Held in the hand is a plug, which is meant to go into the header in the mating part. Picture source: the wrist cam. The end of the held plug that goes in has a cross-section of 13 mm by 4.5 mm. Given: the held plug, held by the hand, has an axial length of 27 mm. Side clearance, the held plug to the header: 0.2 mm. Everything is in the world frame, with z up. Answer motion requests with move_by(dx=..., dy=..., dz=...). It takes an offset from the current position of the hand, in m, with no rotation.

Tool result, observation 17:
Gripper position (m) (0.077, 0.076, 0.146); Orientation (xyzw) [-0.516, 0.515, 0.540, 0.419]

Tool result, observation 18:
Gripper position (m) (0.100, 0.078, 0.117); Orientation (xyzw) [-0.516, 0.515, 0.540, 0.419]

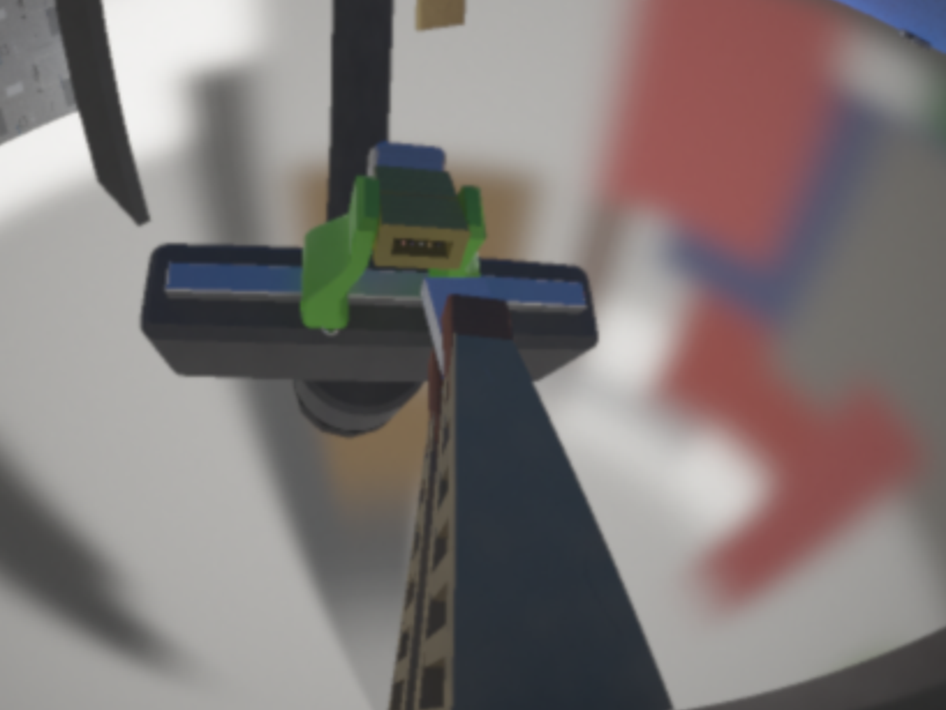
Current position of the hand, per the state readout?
(0.100, 0.078, 0.117)
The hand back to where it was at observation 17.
move_by(dx=-0.023, dy=-0.002, dz=0.029)
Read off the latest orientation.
[-0.516, 0.515, 0.540, 0.419]
